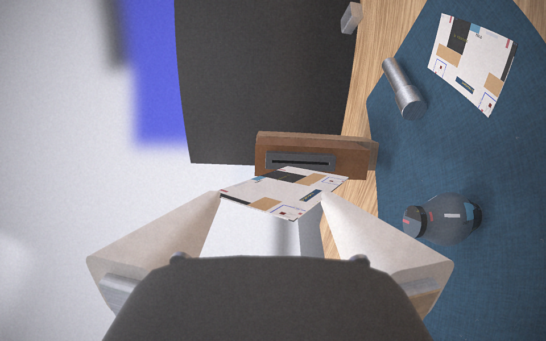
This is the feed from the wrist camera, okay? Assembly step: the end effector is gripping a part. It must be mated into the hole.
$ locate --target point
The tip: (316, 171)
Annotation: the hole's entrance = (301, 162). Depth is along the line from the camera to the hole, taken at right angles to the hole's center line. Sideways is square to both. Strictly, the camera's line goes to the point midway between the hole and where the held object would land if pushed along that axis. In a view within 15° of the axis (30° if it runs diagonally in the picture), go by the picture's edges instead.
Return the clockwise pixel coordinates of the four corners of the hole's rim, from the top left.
(272, 160), (329, 162), (329, 165), (272, 162)
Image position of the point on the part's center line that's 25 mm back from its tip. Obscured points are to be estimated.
(302, 178)
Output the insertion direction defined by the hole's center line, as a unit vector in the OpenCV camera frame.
[0.00, -0.28, 0.96]
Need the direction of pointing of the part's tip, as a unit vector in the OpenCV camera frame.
[0.57, -0.19, 0.80]
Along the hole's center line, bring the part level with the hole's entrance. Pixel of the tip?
(309, 160)
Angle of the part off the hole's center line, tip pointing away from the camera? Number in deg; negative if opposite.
+22
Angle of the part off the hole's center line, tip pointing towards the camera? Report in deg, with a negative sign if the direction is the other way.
-22
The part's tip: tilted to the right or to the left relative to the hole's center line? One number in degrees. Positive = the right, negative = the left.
+28
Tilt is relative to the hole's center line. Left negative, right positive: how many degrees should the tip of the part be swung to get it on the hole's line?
-28°
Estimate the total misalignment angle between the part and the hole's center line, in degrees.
35
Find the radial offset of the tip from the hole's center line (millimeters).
8
